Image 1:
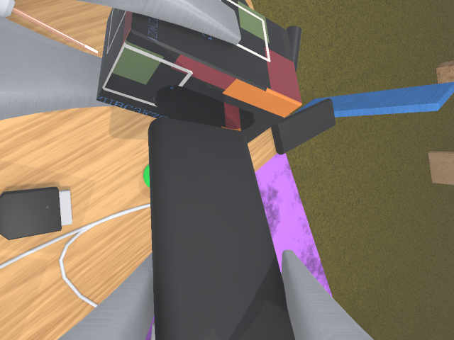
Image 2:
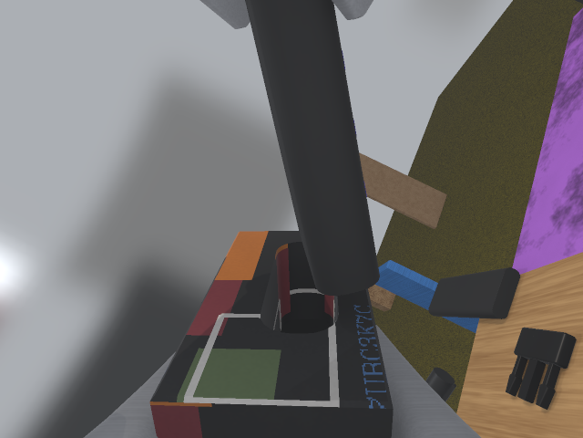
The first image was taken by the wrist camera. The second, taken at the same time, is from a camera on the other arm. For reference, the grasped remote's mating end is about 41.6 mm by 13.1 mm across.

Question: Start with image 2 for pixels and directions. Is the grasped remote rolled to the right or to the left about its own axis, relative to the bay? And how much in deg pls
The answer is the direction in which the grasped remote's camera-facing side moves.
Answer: right, 9°
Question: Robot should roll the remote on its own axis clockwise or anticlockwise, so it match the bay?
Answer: clockwise
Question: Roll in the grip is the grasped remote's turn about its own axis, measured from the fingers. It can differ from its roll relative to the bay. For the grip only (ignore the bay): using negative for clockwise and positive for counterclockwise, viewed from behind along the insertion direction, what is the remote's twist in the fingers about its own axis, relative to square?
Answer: -26°
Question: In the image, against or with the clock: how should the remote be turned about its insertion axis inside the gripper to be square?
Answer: against the clock
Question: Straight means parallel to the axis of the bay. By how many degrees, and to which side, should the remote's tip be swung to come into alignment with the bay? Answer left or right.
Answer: 11 degrees, left
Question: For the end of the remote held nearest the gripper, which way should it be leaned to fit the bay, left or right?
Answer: right
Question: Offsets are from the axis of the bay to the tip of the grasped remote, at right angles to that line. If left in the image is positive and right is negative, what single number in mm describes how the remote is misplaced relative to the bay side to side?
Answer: -8 mm
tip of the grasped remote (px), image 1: (199, 134)
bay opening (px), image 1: (207, 111)
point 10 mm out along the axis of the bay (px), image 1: (208, 132)
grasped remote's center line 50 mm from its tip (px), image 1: (216, 249)
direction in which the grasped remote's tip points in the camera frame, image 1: [-0.16, -0.82, 0.55]
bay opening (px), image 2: (302, 277)
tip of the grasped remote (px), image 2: (333, 250)
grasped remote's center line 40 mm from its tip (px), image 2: (297, 77)
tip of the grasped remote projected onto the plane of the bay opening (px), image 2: (333, 277)
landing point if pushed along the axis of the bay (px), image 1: (198, 120)
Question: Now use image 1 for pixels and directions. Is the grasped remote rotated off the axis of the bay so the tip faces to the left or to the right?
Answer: left
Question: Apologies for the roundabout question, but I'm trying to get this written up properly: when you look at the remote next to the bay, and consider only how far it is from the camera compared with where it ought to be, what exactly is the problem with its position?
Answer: It's too far from the camera
